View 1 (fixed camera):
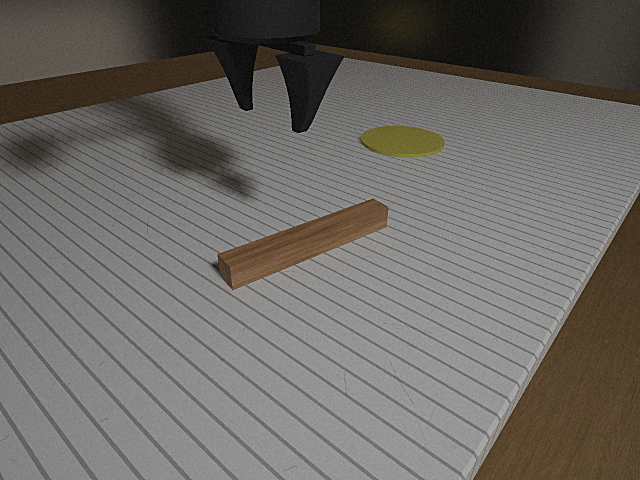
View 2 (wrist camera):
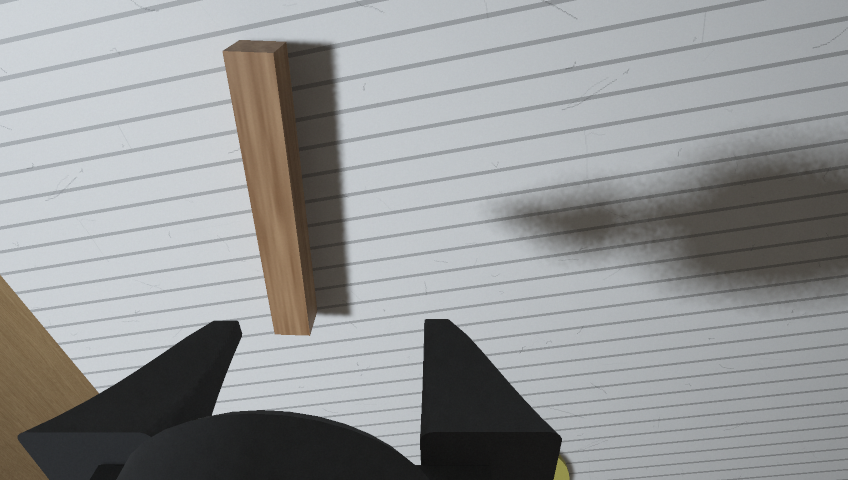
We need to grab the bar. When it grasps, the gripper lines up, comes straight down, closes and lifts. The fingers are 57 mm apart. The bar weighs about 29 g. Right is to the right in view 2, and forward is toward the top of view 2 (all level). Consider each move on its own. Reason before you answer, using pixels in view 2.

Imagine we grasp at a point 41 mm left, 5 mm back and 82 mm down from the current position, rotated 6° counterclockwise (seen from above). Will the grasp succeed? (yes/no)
Open fingertips: (213, 214) and (335, 201)
Their height above the table: 9 mm
Way in: clear.
The fingers overlap it by 10 mm from their tips.
Width at the pads: 19 mm
Once gripped, the pads press on it about 10° from head-on.
Weight: about 29 g
Center of mass: (279, 208), 0 mm horizontally from the middle of where it's gripped
The pads can hold that.
Answer: yes

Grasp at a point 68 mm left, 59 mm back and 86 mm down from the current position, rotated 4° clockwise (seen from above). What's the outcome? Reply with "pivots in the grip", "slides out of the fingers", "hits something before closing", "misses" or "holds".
Open fingertips: (188, 291) and (297, 296)
Their height above the table: 5 mm
Way in: a finger hits the bar at (291, 309).
Answer: hits something before closing
